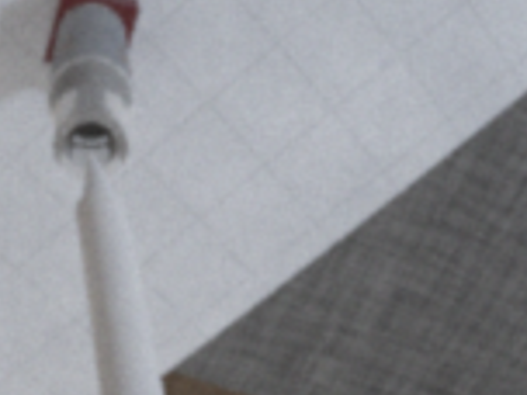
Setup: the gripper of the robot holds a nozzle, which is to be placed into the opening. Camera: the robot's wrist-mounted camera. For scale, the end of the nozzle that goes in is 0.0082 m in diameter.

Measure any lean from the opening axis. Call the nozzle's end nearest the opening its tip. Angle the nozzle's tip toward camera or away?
away

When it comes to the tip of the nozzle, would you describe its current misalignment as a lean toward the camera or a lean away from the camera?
Toward

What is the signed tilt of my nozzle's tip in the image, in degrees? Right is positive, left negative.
-5.7°
